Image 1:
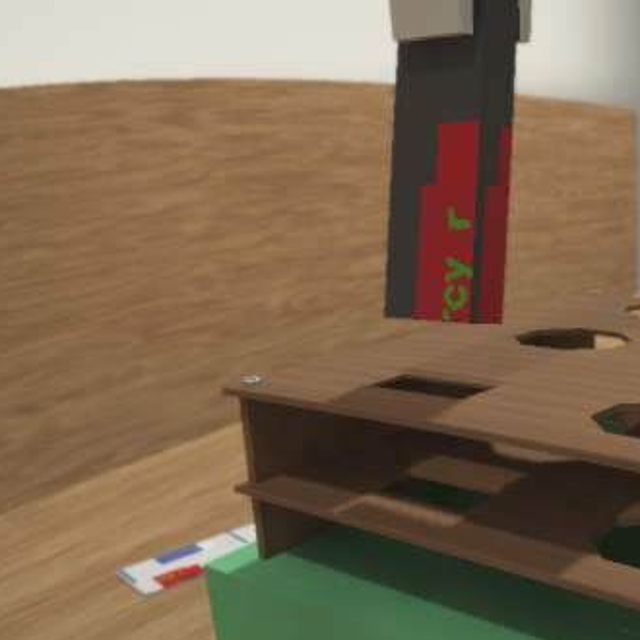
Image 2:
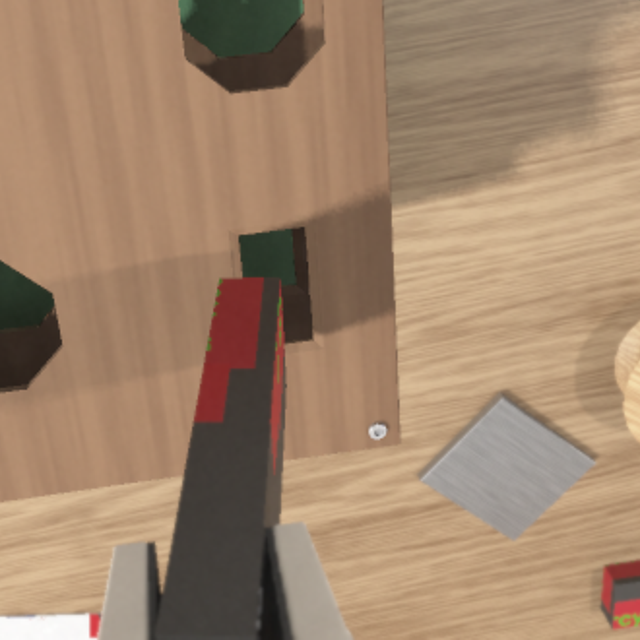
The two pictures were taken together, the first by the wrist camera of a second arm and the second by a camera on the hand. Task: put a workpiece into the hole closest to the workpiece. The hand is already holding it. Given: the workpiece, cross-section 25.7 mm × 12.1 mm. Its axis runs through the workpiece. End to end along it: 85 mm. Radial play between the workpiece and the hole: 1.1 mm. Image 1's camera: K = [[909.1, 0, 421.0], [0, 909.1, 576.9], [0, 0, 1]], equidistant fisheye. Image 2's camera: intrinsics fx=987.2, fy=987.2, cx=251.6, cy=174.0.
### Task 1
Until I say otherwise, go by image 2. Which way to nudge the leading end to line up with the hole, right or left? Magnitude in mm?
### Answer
6.8 mm right
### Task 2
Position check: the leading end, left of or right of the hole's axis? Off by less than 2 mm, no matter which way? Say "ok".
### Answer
Left
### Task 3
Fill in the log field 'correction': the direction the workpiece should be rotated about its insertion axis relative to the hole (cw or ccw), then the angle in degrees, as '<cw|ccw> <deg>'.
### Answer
ccw 2
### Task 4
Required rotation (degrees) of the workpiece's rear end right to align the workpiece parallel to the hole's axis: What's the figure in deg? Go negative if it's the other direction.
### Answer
10
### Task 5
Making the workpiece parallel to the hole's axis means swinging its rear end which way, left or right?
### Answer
Right
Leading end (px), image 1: [442, 320]
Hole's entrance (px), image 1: [430, 382]
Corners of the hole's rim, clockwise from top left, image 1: [364, 382], [405, 370], [498, 383], [459, 396]
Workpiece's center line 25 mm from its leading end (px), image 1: [447, 214]
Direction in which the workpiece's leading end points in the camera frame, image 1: [-0.05, 0.95, 0.30]
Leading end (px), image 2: [253, 332]
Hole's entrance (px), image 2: [277, 291]
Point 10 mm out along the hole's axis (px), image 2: [284, 314]
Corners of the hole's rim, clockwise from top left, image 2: [238, 237], [305, 228], [314, 342], [250, 351]
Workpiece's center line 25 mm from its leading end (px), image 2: [245, 409]
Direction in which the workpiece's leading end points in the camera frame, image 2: [0.06, -0.40, 0.91]
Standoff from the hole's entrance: 13.3 mm
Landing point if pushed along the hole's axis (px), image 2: [246, 300]
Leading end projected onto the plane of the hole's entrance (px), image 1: [444, 376]
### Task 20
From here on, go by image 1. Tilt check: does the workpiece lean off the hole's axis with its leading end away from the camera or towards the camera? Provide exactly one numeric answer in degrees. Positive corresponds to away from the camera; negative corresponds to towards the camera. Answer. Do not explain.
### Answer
-8
